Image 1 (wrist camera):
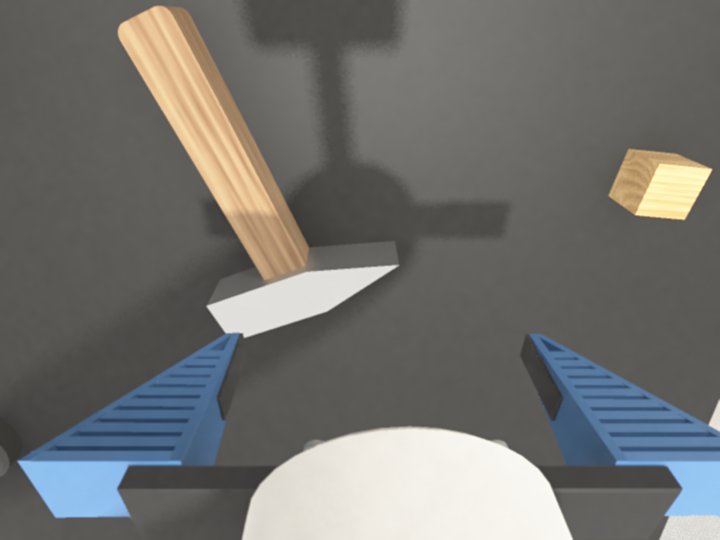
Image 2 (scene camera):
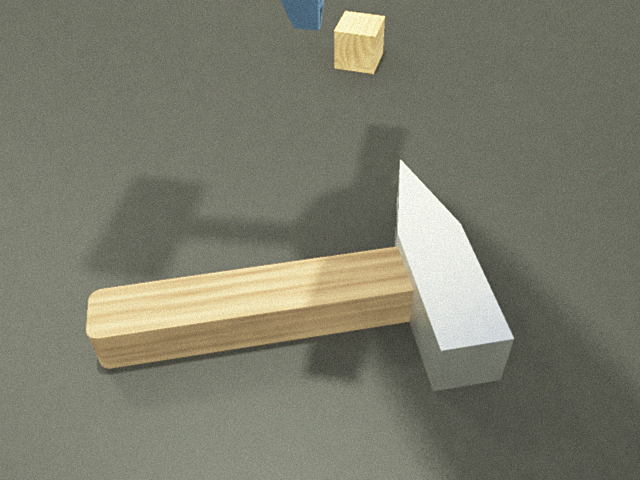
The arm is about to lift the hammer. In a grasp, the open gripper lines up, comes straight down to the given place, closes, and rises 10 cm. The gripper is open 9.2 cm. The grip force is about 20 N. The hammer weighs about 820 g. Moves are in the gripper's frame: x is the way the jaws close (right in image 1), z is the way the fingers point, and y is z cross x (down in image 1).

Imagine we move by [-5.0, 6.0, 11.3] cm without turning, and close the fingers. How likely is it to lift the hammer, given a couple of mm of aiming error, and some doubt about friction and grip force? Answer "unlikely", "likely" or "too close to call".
unlikely

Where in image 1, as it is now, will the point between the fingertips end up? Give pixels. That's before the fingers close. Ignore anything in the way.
[291, 296]

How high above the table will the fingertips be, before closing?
2.8 cm

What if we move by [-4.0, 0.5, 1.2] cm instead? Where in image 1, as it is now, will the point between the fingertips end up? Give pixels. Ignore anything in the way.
[270, 330]

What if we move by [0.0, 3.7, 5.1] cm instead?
[375, 331]

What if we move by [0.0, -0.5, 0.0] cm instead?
[385, 331]

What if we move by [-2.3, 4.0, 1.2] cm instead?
[322, 399]

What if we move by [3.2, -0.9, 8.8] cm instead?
[437, 214]

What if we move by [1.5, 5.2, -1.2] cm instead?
[420, 472]

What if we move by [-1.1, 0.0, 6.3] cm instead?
[352, 251]
